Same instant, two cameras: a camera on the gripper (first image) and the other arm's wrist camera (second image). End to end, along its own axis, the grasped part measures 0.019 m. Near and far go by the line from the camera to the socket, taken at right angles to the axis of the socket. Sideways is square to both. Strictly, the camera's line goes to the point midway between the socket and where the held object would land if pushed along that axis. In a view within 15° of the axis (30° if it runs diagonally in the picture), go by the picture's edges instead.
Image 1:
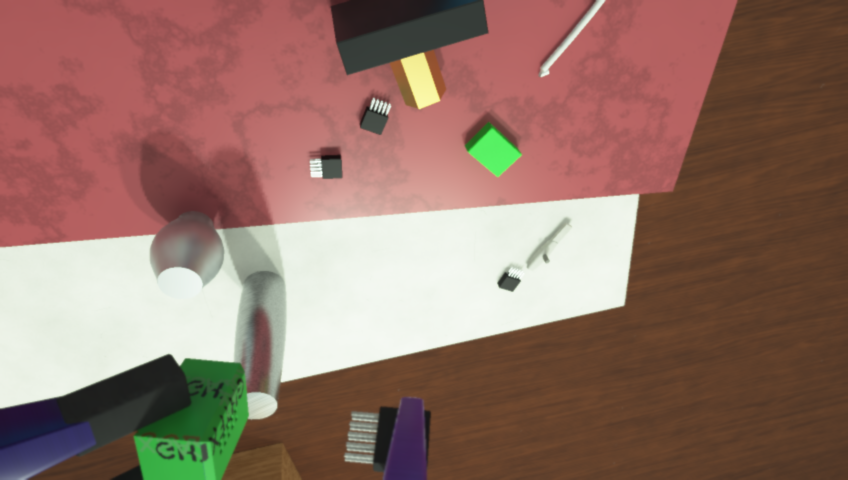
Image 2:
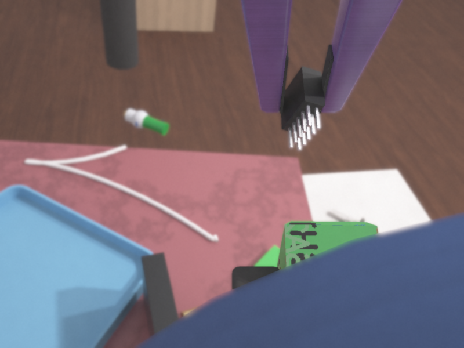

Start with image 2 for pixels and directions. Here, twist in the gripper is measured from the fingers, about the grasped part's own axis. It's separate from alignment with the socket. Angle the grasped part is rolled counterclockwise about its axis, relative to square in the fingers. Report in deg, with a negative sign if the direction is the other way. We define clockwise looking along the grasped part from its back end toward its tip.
22

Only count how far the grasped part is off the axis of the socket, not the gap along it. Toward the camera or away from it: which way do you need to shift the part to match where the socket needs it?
Toward

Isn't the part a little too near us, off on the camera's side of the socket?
No

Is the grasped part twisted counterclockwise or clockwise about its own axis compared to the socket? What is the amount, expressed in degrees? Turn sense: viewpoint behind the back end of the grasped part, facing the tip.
counterclockwise, 22°
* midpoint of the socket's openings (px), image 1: (228, 430)
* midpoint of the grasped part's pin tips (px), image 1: (348, 435)
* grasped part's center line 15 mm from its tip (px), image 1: (410, 441)
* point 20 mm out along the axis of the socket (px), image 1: (310, 438)
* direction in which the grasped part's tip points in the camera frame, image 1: [-1.00, -0.09, 0.01]
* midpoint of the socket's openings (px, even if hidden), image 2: (316, 239)
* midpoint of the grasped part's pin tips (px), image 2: (304, 138)
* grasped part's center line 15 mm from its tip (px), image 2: (300, 96)
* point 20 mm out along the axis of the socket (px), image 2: (310, 165)
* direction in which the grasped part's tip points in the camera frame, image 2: [-0.03, 0.85, -0.52]
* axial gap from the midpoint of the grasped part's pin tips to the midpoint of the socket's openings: 29.0 mm
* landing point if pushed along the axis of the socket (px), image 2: (312, 241)
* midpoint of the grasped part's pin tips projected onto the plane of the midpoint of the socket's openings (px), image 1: (229, 424)

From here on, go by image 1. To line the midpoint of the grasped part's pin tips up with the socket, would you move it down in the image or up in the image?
down

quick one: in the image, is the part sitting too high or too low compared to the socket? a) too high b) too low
a
